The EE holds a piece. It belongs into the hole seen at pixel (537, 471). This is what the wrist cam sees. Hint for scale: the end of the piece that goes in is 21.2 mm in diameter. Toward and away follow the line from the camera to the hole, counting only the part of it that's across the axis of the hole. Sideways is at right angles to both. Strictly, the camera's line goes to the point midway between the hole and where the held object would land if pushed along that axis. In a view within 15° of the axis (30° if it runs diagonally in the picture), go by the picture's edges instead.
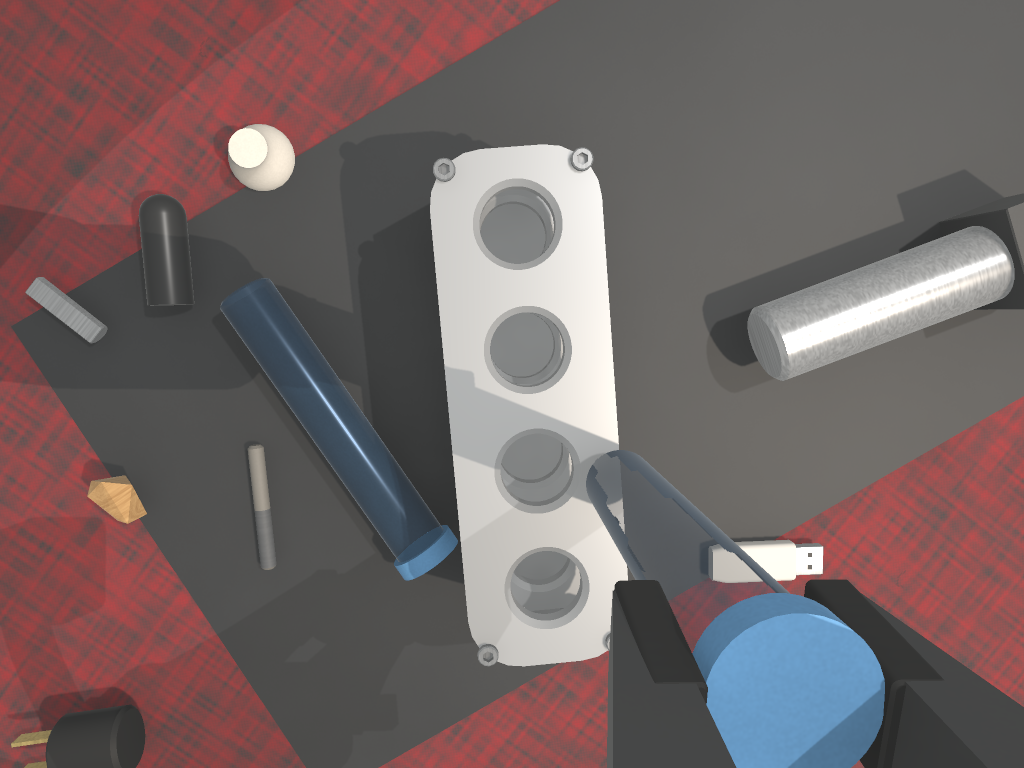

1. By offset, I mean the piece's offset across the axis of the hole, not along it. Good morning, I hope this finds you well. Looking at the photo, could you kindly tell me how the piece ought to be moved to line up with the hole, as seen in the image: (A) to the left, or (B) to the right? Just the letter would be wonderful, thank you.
A
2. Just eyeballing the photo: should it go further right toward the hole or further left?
It should go further left.
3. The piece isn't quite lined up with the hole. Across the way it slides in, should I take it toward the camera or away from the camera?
toward
